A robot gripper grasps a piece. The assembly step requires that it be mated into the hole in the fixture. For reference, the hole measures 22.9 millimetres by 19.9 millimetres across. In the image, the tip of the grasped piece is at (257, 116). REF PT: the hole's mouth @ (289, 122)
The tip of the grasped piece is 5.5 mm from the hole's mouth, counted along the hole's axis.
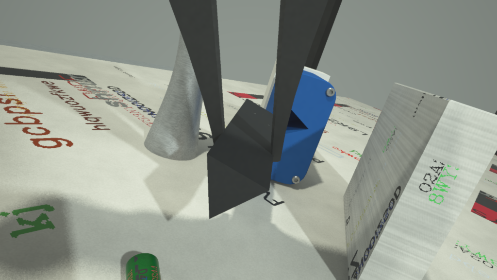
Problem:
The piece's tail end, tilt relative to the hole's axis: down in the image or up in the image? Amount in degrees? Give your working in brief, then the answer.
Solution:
Tip at (257, 116)
50 mm back along its center line: (248, 139)
If it were straight, that would be at (260, 141)
The difference has a component of 2.4 px up in the image
At about 2.05 px/mm, that's 2.4 / 2.05 = 1.2 mm
Its tail end leans asin(1.2 / 50) = 1° that way, so its tip points down in the image
Answer: 1 deg up
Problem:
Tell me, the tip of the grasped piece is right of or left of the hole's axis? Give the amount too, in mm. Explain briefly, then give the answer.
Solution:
Tip at (257, 116), hole at (289, 122)
Gap along the axis ≈ 5.5 mm
Pushed straight in, it lands at (257, 114)
Its miss has a component of 32.1 px left
Scale that way ≈ 1.59 px/mm
Offset = 32.1 / 1.59 = 20.2 mm
Answer: 20.2 mm left
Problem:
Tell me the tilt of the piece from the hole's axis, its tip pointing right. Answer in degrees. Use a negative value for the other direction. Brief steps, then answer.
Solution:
Tip at (257, 116)
50 mm back along its center line: (248, 139)
If it were straight, that would be at (260, 141)
The difference has a component of 12.0 px left
At about 2.15 px/mm, that's 12.0 / 2.15 = 5.6 mm
Its tail end leans asin(5.6 / 50) = 6° that way, so its tip points right
Answer: +6
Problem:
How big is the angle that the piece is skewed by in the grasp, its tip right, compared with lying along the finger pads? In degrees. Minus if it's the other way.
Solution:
+6
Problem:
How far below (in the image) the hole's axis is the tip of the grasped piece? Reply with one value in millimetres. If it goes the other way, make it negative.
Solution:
-5.5
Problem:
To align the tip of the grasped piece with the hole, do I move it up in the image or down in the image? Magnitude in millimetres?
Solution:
5.5 mm down
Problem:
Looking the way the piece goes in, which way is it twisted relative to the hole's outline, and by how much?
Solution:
Counterclockwise, 18°
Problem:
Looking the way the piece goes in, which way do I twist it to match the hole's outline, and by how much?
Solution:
Clockwise, 18°
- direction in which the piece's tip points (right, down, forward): [0.11, -0.28, 0.95]
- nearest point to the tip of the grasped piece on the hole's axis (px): (290, 125)
